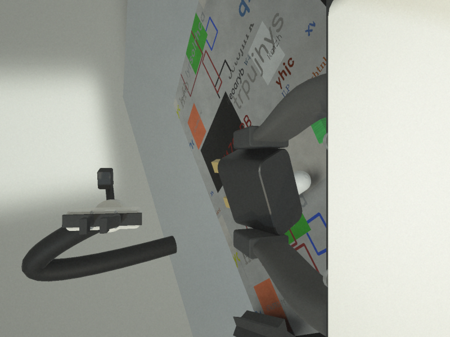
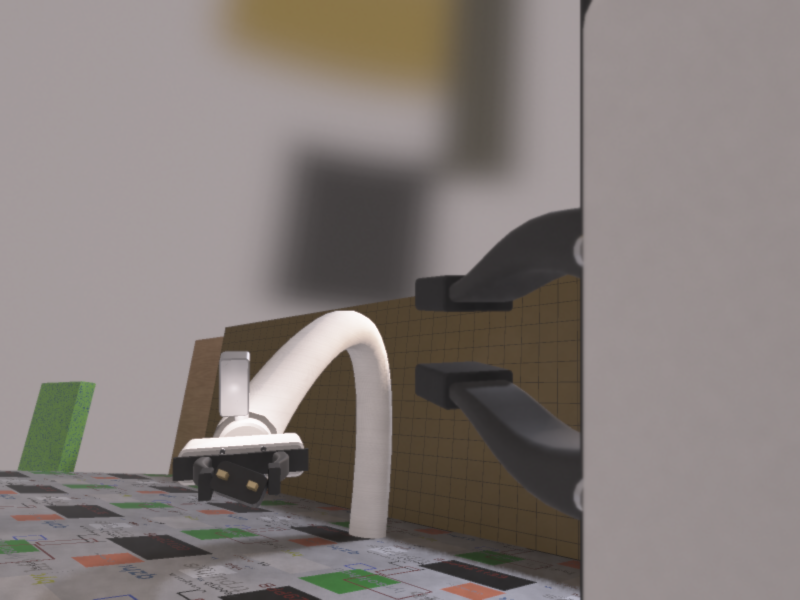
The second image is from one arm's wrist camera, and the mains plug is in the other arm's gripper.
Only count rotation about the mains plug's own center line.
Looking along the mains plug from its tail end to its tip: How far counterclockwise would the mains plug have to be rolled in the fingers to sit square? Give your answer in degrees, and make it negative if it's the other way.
-25
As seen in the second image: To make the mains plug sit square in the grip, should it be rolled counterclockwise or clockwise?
counterclockwise
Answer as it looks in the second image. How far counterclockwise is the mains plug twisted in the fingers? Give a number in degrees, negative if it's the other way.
-25
